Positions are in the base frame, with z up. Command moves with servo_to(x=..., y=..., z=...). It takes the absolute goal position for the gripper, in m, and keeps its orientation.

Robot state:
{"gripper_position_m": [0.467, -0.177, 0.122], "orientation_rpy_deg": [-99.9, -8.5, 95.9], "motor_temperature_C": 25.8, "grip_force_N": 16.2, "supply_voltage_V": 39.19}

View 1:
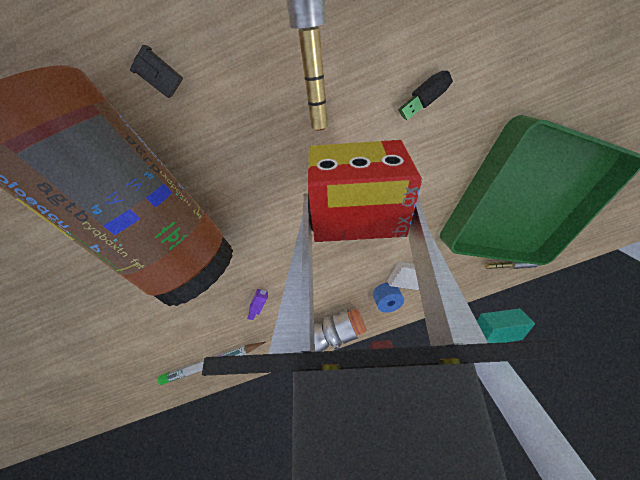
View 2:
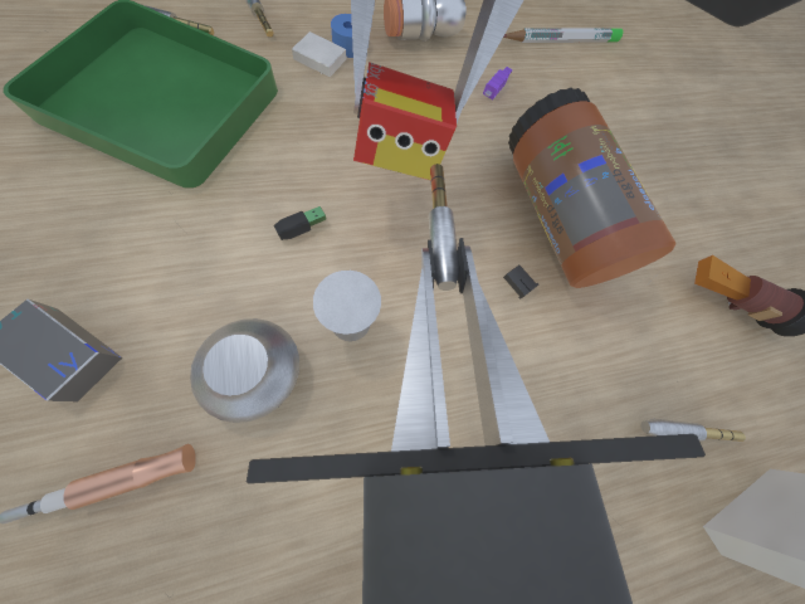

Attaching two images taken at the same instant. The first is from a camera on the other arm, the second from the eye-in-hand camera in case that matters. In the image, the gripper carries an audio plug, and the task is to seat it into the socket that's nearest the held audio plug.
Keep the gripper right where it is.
servo_to(x=0.467, y=-0.177, z=0.122)
